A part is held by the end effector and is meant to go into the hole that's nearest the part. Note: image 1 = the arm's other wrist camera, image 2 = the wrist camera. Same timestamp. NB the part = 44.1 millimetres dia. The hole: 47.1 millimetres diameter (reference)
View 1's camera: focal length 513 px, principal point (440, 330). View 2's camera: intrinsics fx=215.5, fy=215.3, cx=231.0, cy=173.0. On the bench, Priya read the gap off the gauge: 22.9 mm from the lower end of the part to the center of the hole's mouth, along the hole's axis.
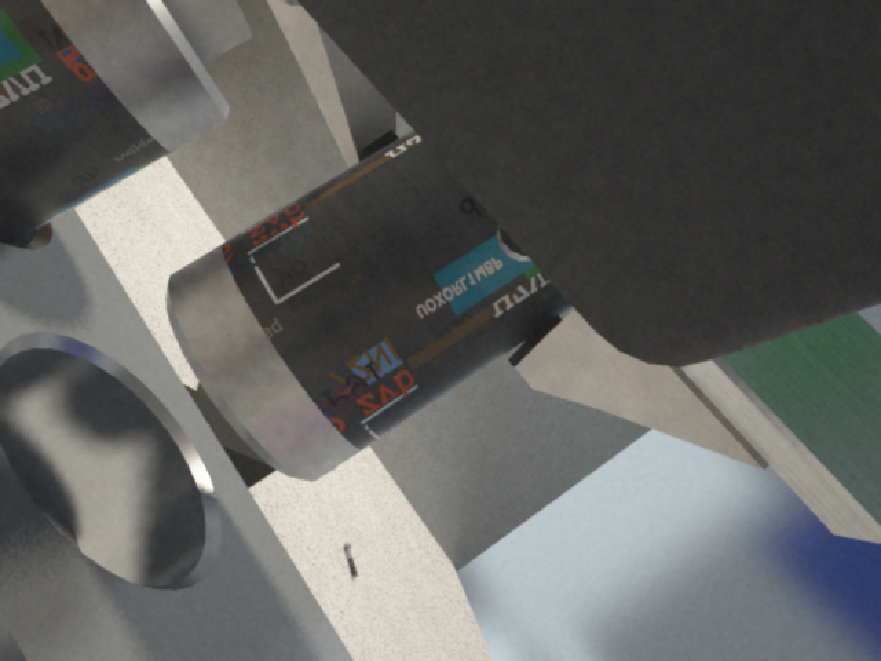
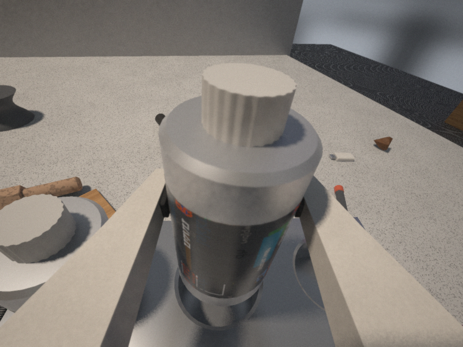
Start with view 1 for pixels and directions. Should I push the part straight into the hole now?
Yes. It's lined up and straight, so slide it straight in.
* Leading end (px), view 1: (242, 382)
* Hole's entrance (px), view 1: (127, 453)
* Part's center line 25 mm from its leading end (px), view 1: (360, 307)
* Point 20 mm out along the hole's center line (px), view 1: (227, 389)
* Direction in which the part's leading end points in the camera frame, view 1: [-0.83, 0.54, -0.12]
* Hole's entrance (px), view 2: (219, 277)
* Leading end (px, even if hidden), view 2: (222, 258)
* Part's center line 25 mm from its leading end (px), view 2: (226, 231)
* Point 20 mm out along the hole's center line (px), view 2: (221, 261)
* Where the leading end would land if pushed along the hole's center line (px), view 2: (220, 277)
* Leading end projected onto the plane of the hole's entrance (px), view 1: (128, 455)
